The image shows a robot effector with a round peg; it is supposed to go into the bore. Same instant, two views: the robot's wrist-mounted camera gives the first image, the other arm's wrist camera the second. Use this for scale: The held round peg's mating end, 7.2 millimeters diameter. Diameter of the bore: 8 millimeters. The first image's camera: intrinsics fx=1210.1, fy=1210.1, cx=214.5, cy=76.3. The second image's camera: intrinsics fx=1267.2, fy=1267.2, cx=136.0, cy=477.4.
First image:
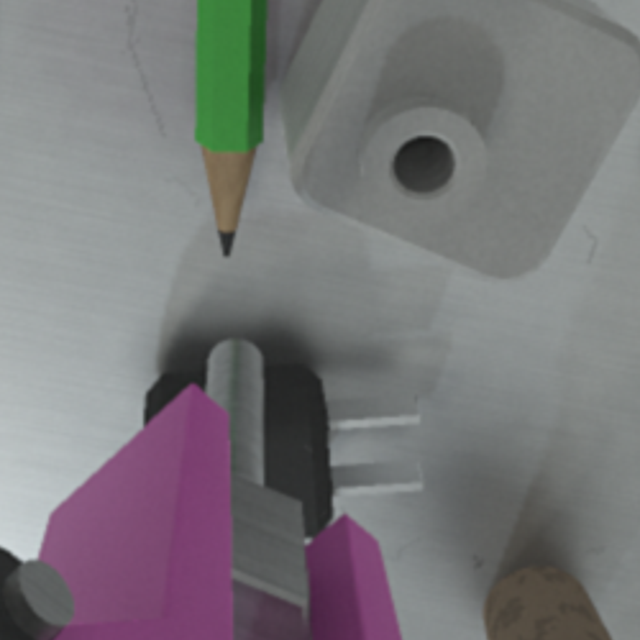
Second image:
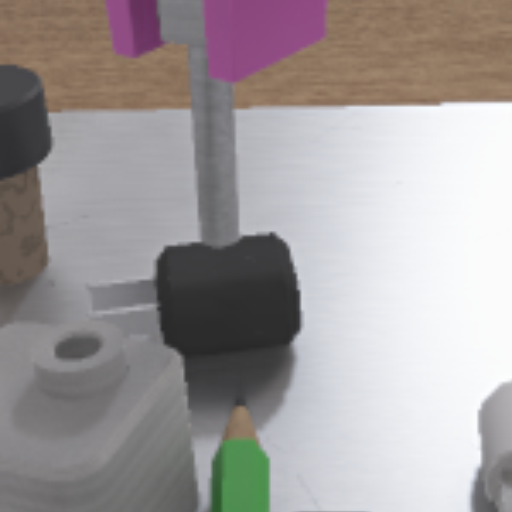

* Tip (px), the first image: (235, 363)
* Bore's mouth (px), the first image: (425, 166)
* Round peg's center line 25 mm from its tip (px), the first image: (231, 471)
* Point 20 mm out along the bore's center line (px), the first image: (454, 230)
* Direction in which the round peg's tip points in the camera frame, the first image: [0.04, -0.25, 0.97]
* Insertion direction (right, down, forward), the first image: [0.00, -0.29, 0.96]
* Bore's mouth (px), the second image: (76, 345)
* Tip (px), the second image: (219, 236)
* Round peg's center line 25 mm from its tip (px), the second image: (212, 103)
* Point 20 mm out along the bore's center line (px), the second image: (57, 237)
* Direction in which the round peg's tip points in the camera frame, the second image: [0.09, 0.76, 0.64]
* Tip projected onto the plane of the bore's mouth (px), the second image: (221, 256)
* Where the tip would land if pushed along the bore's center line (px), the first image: (235, 348)
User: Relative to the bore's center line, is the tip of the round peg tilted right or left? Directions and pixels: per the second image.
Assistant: Left
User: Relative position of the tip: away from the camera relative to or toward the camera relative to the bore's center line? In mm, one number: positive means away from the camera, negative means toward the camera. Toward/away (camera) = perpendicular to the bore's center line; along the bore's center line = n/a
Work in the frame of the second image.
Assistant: 23.5
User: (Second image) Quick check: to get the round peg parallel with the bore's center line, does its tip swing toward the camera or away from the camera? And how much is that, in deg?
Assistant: Toward, 2°
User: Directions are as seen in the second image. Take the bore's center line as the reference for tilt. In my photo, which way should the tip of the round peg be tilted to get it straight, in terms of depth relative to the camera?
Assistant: Toward the camera
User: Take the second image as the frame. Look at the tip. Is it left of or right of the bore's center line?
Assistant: Right
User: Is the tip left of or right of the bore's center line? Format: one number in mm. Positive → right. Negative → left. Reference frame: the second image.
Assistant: 26.9
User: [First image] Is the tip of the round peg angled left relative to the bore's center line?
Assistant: No
